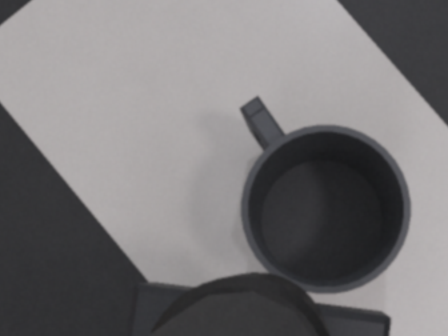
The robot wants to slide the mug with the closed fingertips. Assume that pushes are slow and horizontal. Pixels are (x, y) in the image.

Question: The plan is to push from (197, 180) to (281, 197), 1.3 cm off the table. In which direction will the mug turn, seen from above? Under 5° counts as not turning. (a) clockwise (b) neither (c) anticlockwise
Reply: b
